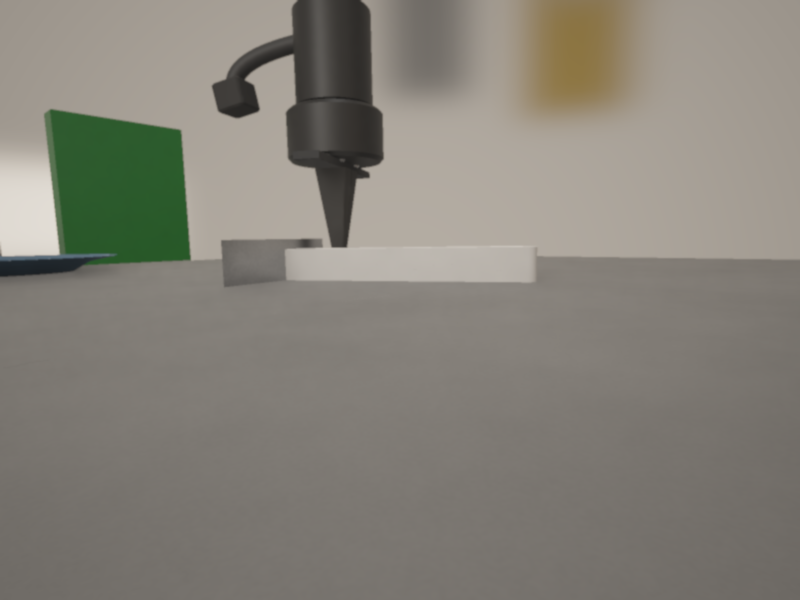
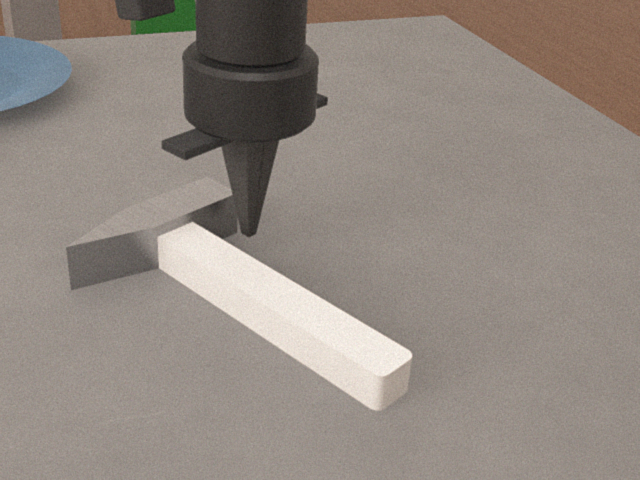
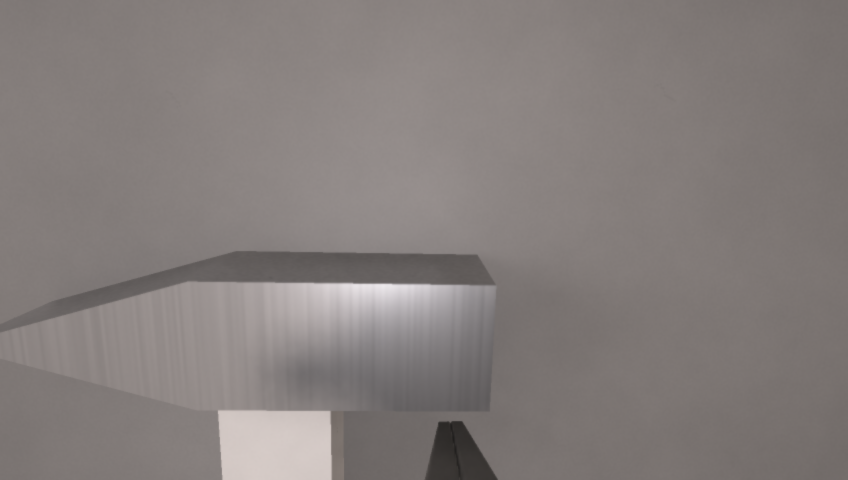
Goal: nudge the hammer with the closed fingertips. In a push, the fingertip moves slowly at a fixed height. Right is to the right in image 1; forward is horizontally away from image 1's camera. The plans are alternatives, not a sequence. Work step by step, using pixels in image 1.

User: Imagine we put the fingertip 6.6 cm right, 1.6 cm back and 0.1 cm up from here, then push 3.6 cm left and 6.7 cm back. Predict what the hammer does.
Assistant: Center of mass: (290, 259)
Path: (418, 261) to (369, 267)
Looking along the push, its line passes 8.1 cm left of the center of mass.
Pushing on the left turns it clockwise.
Answer: It slides, and turns clockwise by about 25° (seen from above).

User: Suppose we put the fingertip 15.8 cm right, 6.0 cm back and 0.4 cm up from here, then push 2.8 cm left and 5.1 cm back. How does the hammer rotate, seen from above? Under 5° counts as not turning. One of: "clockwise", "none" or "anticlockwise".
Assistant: Center of mass: (290, 259)
Path: (546, 258) to (527, 262)
Looking along the push, its line passes 18.2 cm left of the center of mass.
Pushing on the left turns it clockwise.
Answer: clockwise

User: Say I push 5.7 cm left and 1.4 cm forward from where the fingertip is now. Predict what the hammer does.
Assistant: Center of mass: (290, 259)
Path: (339, 262) to (277, 263)
Looking along the push, its line passes 4.1 cm right of the center of mass.
Pushing on the right turns it counterclockwise.
Answer: It slides, and turns counterclockwise by about 40° (seen from above).

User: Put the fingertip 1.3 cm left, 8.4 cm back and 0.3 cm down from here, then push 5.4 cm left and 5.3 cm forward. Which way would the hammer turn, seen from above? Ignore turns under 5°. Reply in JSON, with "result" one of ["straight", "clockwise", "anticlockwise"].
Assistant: Center of mass: (290, 259)
Path: (304, 274) to (250, 270)
Looking along the push, its line passes 2.1 cm left of the center of mass.
Pushing on the left turns it clockwise.
Answer: {"result": "clockwise"}

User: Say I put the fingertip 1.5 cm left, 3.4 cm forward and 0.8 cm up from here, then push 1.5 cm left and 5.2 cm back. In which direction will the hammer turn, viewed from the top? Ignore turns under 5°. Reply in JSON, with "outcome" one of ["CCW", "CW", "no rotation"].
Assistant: Center of mass: (290, 259)
Path: (328, 252) to (300, 255)
Looking along the push, its line passes 0.1 cm left of the center of mass.
That leaves almost no lever to turn it.
Answer: {"outcome": "no rotation"}
